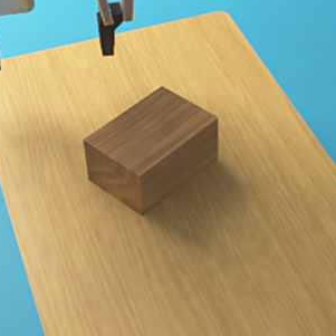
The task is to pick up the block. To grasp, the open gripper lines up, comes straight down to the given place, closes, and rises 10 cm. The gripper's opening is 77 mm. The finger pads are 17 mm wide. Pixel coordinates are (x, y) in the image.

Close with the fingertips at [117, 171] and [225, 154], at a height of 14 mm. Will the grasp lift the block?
No.
